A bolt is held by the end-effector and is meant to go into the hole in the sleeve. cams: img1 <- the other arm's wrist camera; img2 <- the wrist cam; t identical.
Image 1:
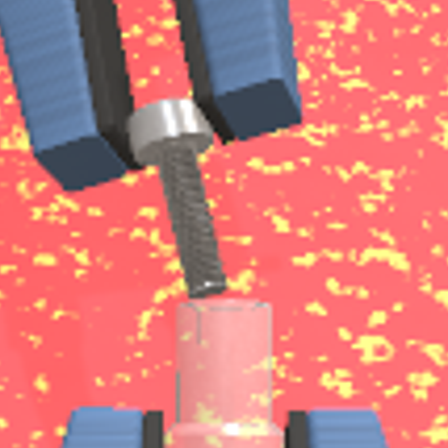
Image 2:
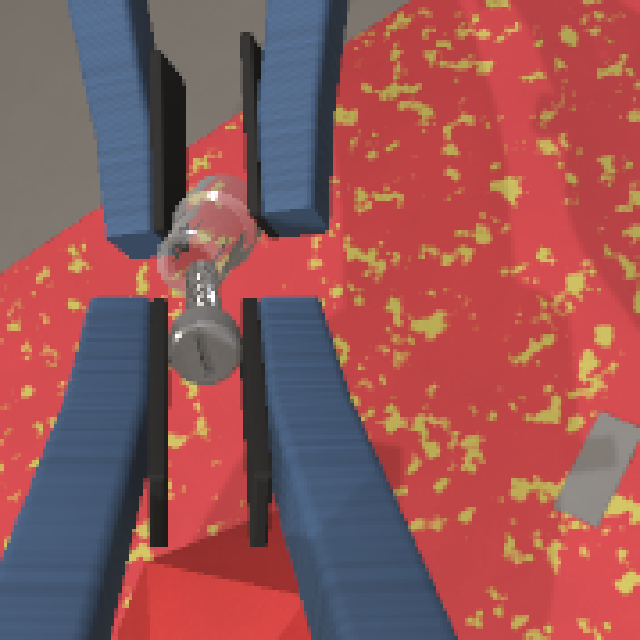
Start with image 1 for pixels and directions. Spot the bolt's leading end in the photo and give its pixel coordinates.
[208, 292]
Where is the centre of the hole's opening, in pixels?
[224, 304]
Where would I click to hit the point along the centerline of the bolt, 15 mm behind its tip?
[179, 170]
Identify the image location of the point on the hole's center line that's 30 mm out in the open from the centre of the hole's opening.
[226, 47]
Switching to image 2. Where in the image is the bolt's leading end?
[202, 275]
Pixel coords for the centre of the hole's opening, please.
[190, 265]
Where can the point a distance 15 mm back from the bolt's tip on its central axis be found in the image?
[204, 326]
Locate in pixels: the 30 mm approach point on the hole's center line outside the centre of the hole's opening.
[132, 353]
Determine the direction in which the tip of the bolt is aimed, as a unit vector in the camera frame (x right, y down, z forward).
[0.01, -0.48, 0.87]
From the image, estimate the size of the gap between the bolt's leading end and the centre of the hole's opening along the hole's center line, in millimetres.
1.4
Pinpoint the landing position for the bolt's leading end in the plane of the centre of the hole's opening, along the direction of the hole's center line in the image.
[204, 271]
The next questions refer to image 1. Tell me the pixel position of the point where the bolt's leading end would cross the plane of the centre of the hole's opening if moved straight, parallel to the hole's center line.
[208, 305]
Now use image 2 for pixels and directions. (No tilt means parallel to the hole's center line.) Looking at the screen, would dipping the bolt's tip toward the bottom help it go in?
Yes
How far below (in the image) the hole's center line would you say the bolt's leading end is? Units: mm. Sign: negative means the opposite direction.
0.7
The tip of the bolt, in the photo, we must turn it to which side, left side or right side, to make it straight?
right
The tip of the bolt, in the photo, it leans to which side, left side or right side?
left
